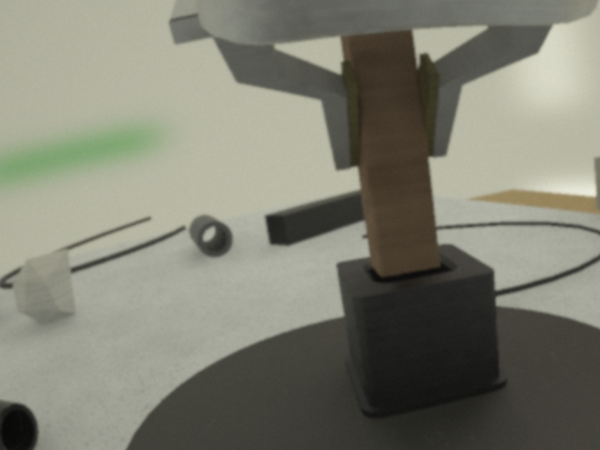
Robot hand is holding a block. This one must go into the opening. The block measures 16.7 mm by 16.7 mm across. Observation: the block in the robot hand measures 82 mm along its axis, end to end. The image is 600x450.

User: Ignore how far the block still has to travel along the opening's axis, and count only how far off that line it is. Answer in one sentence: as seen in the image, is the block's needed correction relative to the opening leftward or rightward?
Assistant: Its needed correction is rightward.
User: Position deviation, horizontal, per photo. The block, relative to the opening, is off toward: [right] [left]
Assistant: Left
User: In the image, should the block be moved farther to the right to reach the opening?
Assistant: Yes
